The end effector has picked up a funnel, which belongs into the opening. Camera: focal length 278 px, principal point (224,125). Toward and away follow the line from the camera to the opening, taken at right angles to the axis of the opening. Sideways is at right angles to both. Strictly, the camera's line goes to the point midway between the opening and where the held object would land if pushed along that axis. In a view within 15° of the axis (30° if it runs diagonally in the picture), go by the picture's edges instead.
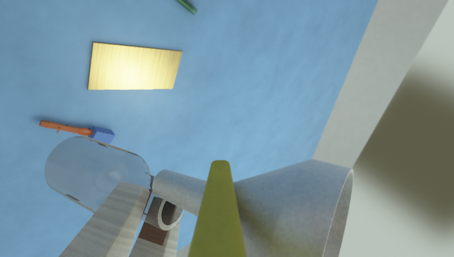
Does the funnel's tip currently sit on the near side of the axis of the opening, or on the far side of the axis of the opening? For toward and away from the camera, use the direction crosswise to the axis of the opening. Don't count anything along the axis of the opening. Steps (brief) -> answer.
Tip at (162,182), opening at (173,208)
Gap along the axis ≈ 0.2 mm
Pushed straight in, it lands at (161,182)
Its miss has a component of 21.4 px to the near side
Scale that way ≈ 1.6 px/mm
Offset = 21.4 / 1.6 = 13.4 mm
=> Near side

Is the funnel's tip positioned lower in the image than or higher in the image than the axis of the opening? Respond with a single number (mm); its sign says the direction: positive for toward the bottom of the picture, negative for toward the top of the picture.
-7.0

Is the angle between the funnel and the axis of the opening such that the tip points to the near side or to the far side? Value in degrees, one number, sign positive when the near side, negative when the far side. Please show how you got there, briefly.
If it were straight, the funnel would be seen about 51° from end-on
It's seen about 51° from end-on
Its back end leans 51 - 51 = 0°
=> 0
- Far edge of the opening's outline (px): (182,211)
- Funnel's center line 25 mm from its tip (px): (219,205)
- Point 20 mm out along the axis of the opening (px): (215,227)
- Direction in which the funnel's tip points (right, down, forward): [-0.84, -0.18, 0.51]
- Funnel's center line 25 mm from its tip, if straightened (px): (219,205)
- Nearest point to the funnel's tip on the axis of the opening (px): (173,208)
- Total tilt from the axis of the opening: 0 degrees
